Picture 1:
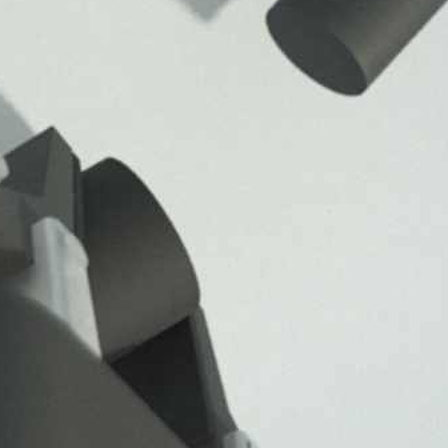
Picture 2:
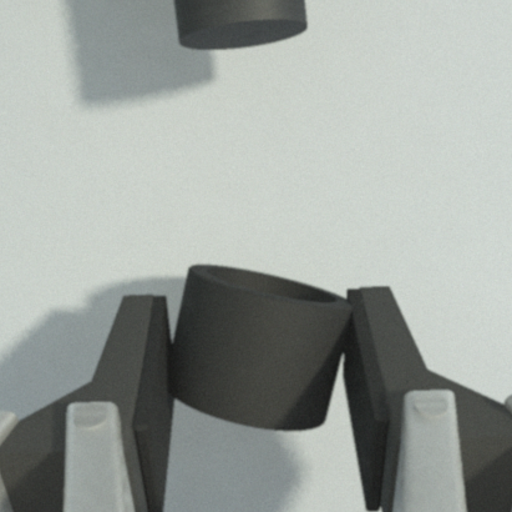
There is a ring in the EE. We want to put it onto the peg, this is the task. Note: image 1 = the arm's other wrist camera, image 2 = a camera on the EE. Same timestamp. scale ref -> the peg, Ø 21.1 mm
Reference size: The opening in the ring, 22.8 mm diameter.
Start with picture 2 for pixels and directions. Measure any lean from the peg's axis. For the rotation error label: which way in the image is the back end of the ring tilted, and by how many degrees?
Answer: Left, 19°
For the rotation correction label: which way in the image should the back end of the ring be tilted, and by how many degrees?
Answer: Right, 19°
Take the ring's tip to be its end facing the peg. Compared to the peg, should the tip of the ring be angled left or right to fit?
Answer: Left.
